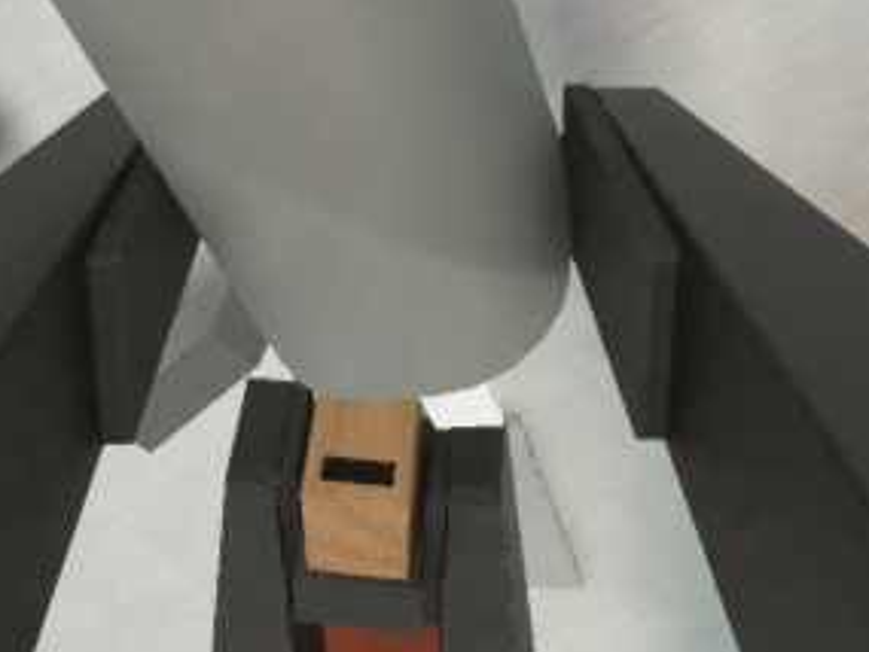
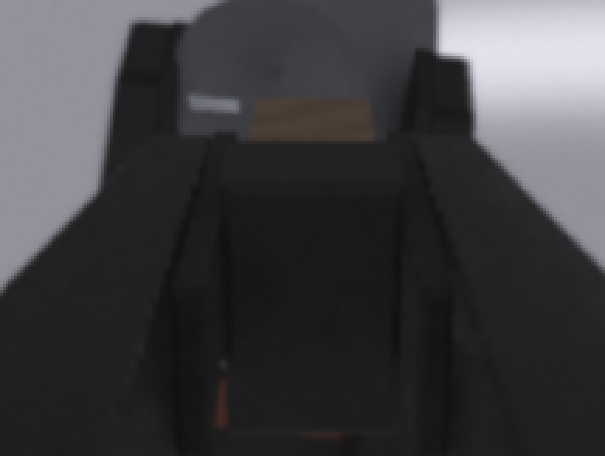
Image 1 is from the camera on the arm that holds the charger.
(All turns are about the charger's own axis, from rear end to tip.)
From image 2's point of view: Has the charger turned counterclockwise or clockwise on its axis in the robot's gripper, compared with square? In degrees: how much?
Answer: Counterclockwise, 9 degrees
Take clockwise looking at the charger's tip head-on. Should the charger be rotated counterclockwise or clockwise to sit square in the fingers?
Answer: Clockwise
